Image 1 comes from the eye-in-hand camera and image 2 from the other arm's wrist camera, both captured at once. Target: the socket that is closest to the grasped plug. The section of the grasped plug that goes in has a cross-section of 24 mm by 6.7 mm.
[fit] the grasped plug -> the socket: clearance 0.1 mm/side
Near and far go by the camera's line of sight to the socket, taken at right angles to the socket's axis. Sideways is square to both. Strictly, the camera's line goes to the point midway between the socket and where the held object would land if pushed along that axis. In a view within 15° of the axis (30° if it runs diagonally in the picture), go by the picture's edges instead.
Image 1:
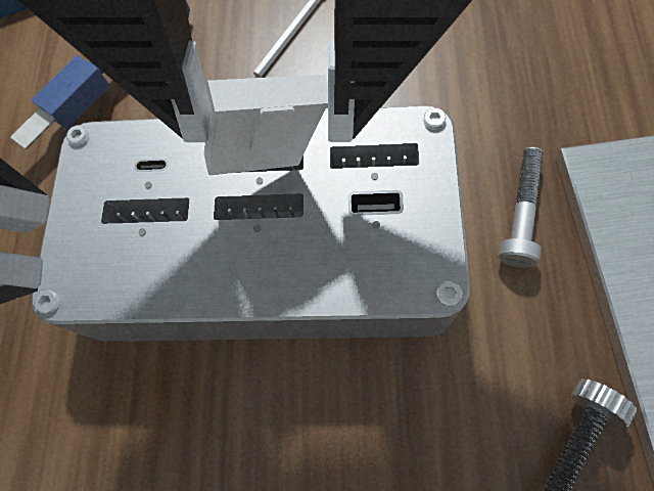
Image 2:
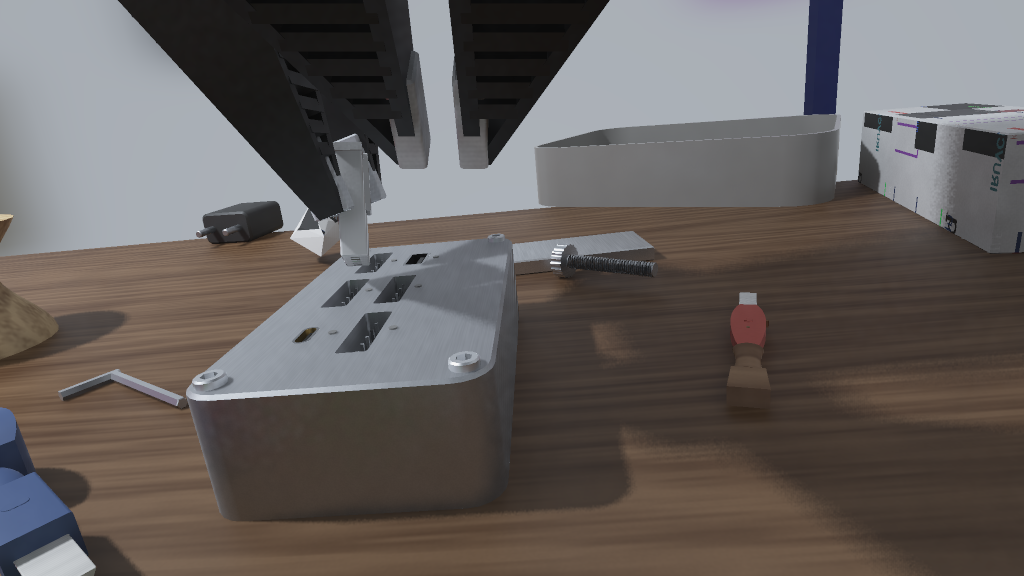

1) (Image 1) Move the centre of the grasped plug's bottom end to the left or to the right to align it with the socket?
Right
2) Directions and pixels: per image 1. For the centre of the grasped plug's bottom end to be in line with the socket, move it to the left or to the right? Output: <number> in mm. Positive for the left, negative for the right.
-1.9
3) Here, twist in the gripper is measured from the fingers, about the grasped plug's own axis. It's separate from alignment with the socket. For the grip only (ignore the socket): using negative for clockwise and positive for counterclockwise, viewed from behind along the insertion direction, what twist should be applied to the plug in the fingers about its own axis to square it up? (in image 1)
-15.7°
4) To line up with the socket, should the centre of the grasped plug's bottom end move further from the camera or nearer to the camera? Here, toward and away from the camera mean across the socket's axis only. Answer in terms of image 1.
Further
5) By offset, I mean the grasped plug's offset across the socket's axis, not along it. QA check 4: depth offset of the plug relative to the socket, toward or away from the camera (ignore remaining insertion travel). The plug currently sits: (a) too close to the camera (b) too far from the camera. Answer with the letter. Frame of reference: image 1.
a
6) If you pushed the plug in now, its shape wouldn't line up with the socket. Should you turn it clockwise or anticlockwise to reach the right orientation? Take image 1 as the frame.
Turn it clockwise.
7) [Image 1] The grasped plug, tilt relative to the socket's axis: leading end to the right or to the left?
Left
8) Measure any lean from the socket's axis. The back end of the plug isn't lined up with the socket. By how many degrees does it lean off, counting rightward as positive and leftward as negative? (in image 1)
+19.2°
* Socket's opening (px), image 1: (260, 160)
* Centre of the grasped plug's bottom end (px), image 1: (252, 159)
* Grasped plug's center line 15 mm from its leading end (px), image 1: (261, 128)
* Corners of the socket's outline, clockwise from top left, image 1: (218, 151), (304, 147), (303, 170), (216, 173)
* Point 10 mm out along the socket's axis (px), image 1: (252, 141)
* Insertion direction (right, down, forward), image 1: [0.08, 0.34, 0.94]
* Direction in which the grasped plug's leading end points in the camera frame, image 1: [-0.28, 0.33, 0.90]
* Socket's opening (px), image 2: (346, 292)
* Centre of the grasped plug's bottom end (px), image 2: (356, 261)
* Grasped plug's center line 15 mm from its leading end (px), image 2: (353, 207)
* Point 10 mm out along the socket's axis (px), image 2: (340, 257)
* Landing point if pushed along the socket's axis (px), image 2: (362, 291)
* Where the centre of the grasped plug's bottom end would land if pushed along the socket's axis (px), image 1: (259, 174)
